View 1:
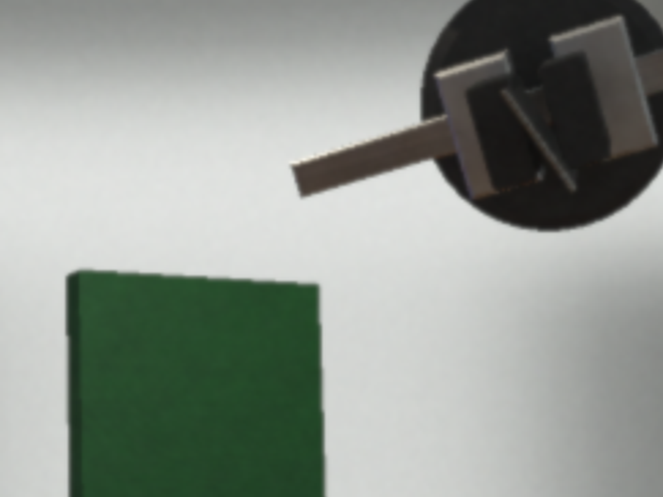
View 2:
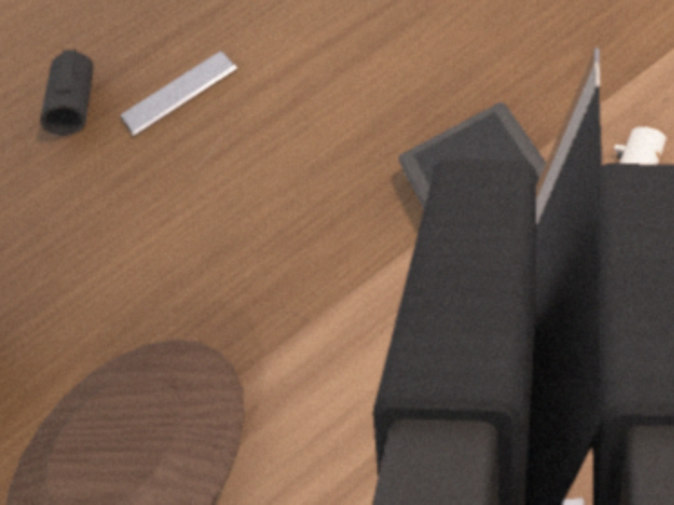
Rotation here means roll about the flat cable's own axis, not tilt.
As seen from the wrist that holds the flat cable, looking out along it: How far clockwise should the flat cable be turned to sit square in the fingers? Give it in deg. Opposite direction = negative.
-19
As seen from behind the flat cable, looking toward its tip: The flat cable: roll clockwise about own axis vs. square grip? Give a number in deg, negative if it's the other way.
19
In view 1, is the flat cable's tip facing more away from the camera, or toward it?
toward
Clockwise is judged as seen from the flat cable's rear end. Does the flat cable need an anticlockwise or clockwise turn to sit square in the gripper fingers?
anticlockwise
